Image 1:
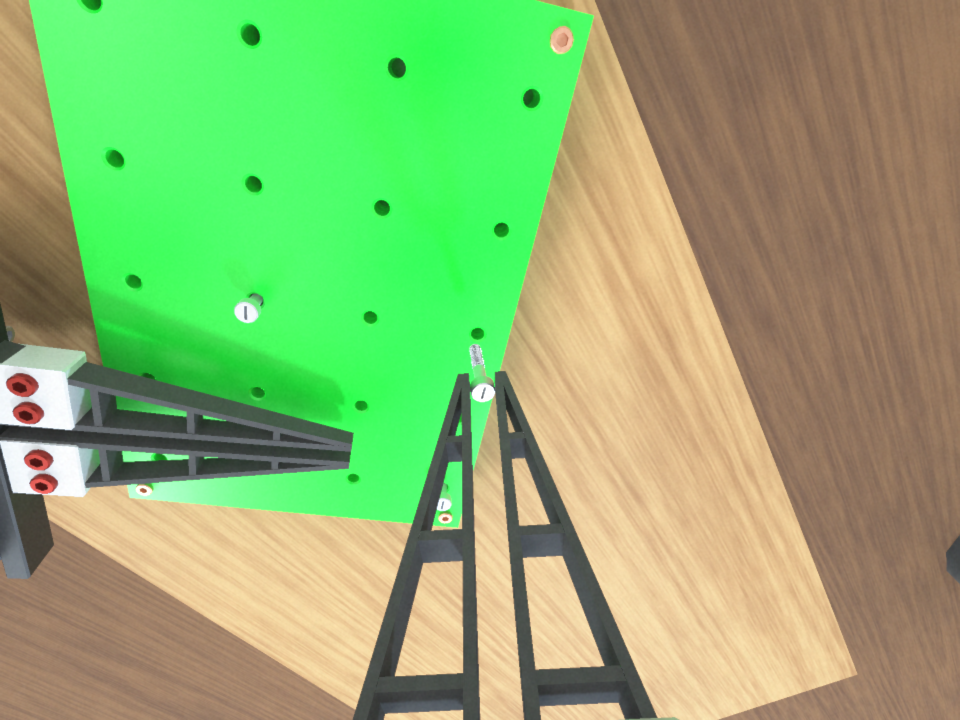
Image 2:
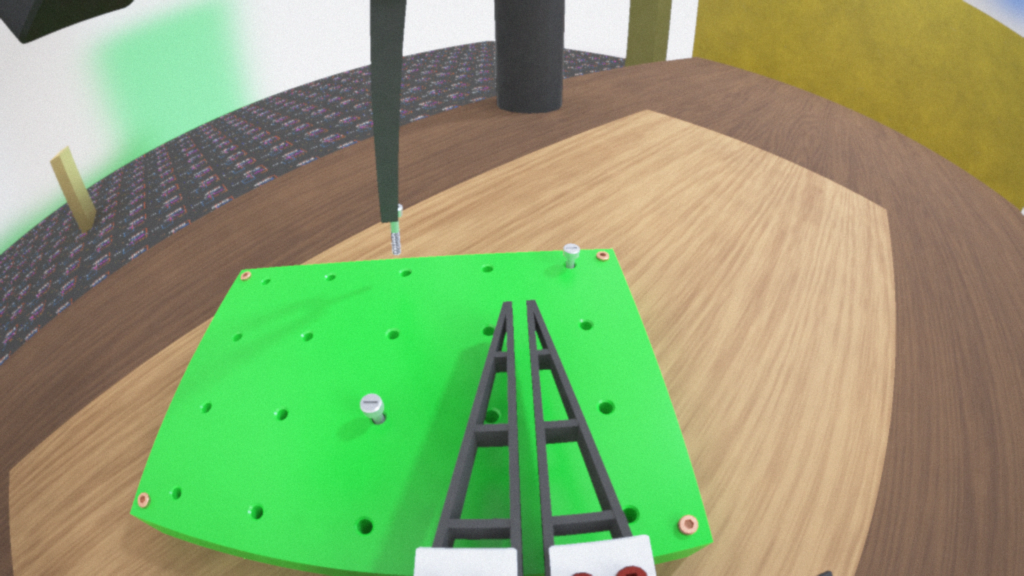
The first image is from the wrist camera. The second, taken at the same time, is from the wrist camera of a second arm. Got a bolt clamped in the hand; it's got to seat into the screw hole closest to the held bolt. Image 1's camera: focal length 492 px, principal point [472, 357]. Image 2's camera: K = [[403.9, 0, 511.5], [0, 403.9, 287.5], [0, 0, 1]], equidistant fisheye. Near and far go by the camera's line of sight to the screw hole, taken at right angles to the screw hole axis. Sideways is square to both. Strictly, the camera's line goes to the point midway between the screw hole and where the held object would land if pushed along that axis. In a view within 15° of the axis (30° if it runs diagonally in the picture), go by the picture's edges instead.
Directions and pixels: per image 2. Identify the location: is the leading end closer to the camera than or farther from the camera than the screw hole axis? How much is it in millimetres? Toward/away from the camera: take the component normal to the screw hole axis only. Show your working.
Image 2: leading end at [396, 253], screw hole at [405, 272]
Image 1: leading end at [474, 348], screw hole at [477, 334]
Let g be the gap along the axis, d the offset away from image 2's camera, and s the offset to the right in image 2
s ≈ -1.5 mm
In image 2 it looks 7.2 mm out along the axis: 0.79 g + 0.61 d = 7.2
In image 1 it looks -1.2 mm across the axis (right is positive): 1.0 d - 0.03 s = -1.2
Solving: g = 10.1 mm, d = -1.2 mm
So: 1.2 mm closer

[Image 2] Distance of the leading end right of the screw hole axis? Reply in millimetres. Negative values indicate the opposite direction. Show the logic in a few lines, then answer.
Leading end at [396, 253], screw hole at [405, 272]
Gap along the axis ≈ 10.0 mm
Pushed straight in, it lands at [401, 275]
Its miss has a component of 4.1 px left
Scale that way ≈ 2.76 px/mm
Offset = 4.1 / 2.76 = 1.5 mm
So: -1.5

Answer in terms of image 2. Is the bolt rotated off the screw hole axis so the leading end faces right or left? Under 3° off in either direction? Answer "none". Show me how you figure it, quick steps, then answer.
Leading end at [396, 253]
10 mm back along its center line: [394, 227]
If it were straight, that would be at [391, 228]
The difference has a component of 3.8 px right
At about 3.02 px/mm, that's 3.8 / 3.02 = 1.3 mm
Its tail end leans asin(1.3 / 10) = 7° that way, so its leading end points left
So: left
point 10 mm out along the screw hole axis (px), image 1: [480, 352]
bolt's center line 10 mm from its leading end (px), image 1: [479, 372]
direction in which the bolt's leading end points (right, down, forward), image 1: [-0.11, -0.61, 0.79]
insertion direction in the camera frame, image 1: [-0.06, -0.51, 0.86]
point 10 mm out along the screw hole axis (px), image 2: [400, 250]
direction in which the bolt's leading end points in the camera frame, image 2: [-0.09, 0.80, 0.60]
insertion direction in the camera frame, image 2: [0.01, 0.75, 0.66]
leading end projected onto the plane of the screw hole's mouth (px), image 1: [472, 330]
